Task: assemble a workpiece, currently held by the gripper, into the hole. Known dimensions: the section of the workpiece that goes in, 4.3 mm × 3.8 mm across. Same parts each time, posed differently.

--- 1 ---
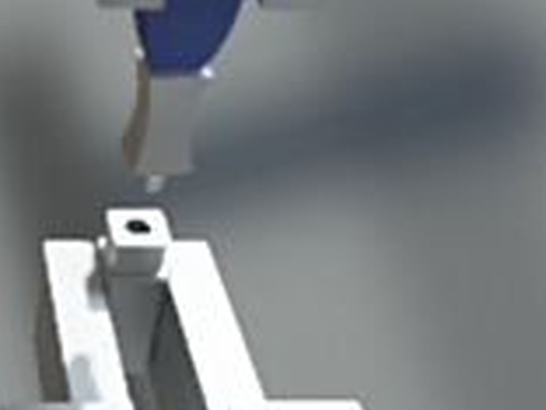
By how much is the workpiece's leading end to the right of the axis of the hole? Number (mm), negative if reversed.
0.5

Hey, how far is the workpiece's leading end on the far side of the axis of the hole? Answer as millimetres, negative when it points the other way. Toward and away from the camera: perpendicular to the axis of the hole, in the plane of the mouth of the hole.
-3.4
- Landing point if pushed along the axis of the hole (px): (139, 241)
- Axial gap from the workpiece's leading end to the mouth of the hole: 11.3 mm

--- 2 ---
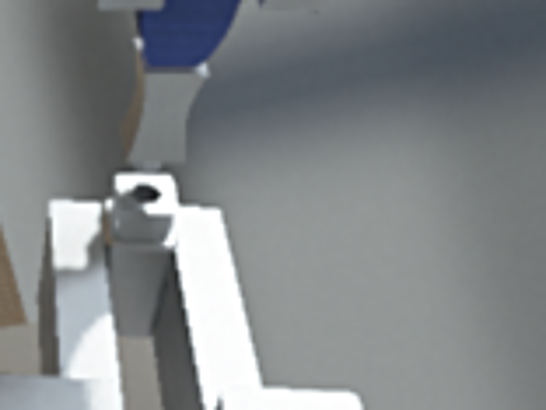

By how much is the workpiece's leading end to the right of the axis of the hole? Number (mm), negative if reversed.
-0.9

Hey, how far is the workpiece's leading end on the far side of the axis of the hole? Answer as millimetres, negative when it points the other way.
2.1
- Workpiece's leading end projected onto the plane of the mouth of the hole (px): (142, 183)
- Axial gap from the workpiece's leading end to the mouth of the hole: 2.7 mm

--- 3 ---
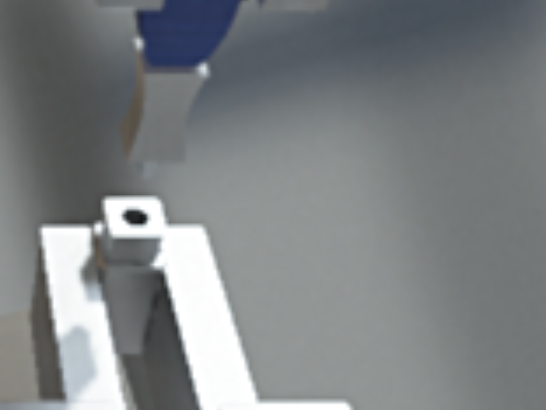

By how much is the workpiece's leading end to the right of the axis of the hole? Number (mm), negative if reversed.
0.0

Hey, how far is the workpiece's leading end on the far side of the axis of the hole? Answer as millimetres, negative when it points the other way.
0.0
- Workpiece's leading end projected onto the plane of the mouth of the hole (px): (135, 216)
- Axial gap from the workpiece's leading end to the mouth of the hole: 10.2 mm

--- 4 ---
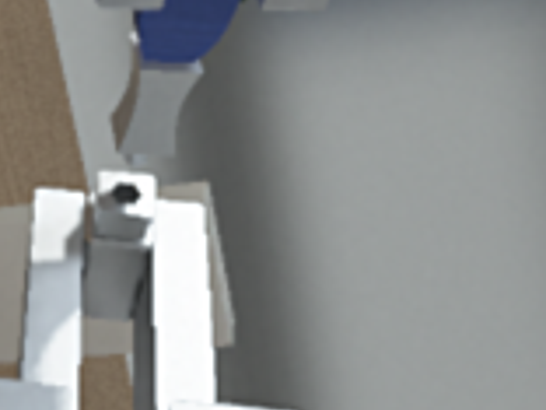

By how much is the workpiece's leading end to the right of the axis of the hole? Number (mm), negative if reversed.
0.0

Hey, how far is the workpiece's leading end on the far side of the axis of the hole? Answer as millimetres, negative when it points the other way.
3.5
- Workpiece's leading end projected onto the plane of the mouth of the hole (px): (130, 177)
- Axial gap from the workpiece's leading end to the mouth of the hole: 4.1 mm

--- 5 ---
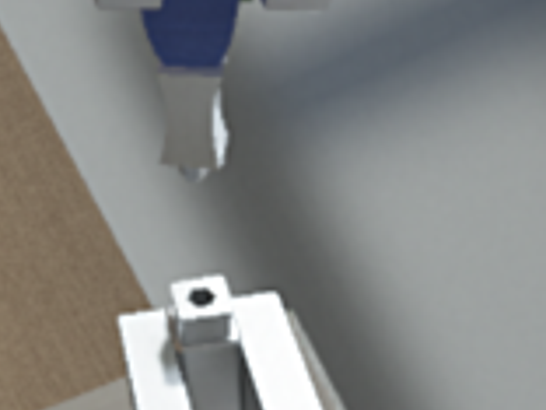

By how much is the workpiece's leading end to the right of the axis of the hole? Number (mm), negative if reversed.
0.0

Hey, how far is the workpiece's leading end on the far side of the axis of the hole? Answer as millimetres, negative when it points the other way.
0.3
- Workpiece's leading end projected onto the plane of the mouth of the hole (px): (201, 296)
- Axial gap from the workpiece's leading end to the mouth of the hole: 27.0 mm

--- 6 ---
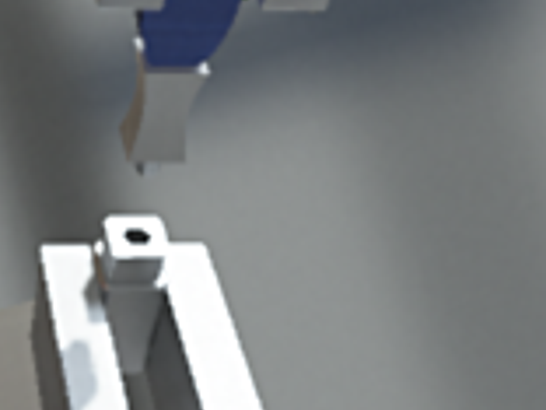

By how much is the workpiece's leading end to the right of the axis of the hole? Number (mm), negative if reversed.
-0.8

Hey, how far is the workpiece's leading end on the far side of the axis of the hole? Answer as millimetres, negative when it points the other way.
3.1
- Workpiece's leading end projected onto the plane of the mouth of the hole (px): (134, 222)
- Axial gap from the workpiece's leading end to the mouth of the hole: 11.5 mm

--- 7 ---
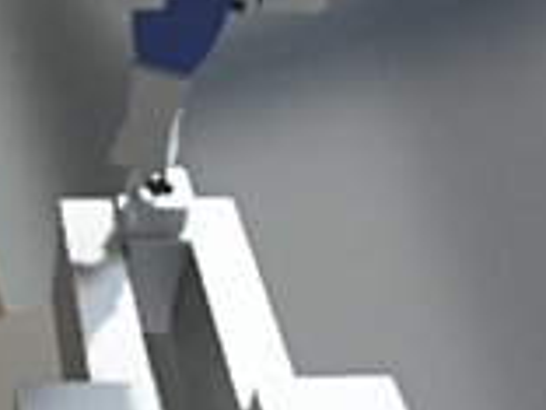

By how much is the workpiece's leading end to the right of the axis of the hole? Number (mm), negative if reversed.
-3.6
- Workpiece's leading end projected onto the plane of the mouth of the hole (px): (135, 187)
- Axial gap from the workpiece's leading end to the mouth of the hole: 0.8 mm
